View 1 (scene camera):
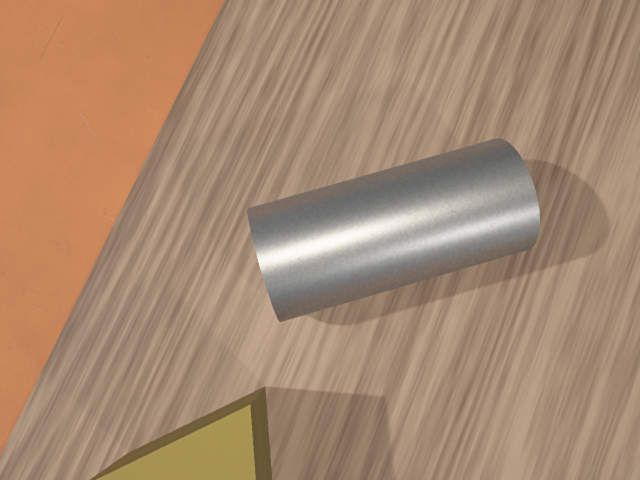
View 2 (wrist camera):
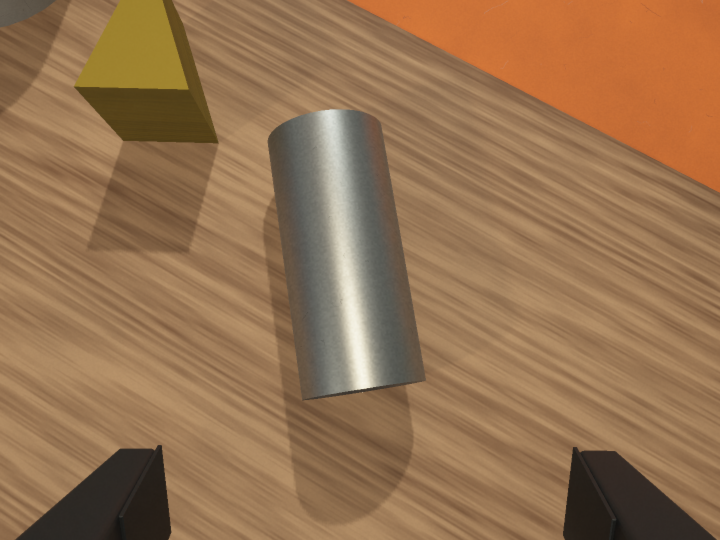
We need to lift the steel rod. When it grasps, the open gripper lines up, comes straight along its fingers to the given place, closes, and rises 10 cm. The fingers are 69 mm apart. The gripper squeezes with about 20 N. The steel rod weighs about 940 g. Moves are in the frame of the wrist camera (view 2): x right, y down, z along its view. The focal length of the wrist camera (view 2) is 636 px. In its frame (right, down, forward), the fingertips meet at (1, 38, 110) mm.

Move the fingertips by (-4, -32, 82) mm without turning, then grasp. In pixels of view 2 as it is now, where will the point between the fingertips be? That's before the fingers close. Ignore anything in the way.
(351, 291)

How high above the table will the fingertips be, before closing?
45 mm

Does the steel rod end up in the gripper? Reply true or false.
false

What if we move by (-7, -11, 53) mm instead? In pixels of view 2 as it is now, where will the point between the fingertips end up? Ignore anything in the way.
(337, 377)

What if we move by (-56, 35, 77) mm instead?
(172, 519)

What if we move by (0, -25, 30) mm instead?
(365, 328)

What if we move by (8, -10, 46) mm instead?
(396, 386)

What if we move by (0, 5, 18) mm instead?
(365, 483)

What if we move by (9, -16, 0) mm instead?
(420, 397)
